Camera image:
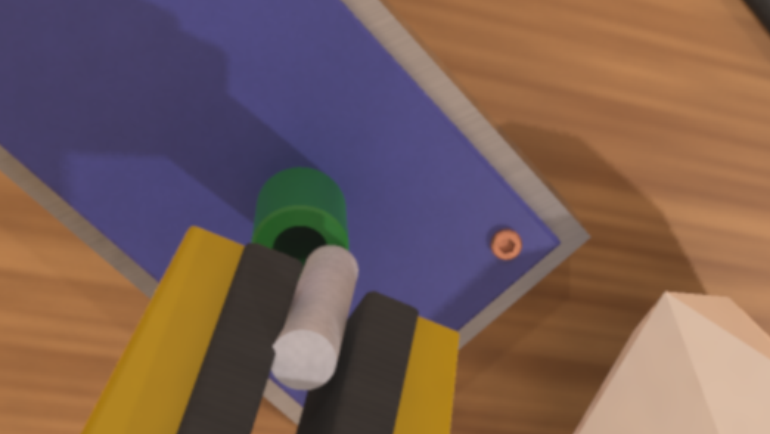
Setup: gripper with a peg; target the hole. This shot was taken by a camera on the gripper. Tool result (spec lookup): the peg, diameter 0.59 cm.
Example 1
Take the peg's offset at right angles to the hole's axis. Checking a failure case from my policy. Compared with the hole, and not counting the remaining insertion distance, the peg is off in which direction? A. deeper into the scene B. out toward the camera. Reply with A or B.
A
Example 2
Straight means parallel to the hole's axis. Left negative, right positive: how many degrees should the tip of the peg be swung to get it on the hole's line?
-5.6°
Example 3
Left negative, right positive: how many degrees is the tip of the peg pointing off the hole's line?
5.6°
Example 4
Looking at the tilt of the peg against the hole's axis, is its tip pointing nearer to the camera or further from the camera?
further
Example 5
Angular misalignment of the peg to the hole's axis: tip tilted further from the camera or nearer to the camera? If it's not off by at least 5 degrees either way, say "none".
none
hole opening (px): [300, 251]
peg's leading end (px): [331, 270]
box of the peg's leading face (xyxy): [305, 245, 358, 294]
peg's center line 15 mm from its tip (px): [318, 310]
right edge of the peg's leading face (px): [358, 270]
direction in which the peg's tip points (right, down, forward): [-0.20, -0.27, 0.94]
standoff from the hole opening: 1.5 mm
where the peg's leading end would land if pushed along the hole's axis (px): [331, 265]
